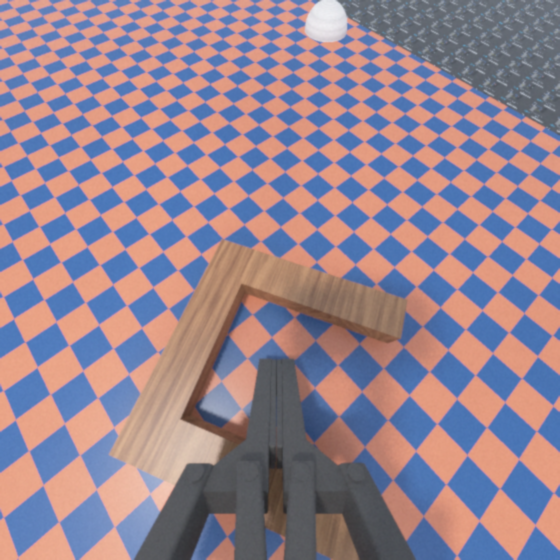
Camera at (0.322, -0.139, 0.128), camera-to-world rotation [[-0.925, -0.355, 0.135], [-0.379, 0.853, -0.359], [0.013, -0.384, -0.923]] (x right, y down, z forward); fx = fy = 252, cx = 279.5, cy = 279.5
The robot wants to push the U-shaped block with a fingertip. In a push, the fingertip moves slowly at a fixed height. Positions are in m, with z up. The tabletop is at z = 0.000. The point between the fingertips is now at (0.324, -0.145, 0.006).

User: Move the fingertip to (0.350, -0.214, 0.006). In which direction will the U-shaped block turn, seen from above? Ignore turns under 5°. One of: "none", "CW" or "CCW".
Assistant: CCW
